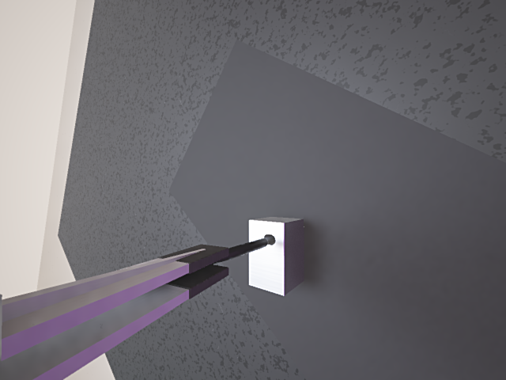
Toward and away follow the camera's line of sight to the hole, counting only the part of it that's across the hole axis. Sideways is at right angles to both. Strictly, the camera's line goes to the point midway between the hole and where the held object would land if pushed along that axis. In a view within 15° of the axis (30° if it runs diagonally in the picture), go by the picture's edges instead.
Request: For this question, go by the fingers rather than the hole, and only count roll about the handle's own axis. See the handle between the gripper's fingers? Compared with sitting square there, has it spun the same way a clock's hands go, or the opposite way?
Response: It has spun the opposite way to a clock's hands, by 26°.
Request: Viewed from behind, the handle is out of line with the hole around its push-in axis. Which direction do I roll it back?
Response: Clockwise
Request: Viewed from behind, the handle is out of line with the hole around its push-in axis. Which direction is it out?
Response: Counterclockwise
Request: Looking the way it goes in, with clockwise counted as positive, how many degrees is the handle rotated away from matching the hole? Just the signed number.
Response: -26
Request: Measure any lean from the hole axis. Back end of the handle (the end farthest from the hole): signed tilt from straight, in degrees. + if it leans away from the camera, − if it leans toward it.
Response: 6°
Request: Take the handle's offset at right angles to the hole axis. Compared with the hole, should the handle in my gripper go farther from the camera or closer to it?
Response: It should go farther from the camera.
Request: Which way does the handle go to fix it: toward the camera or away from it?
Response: Away from the camera, 3 mm.
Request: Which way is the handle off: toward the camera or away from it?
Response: Toward the camera, 3 mm.
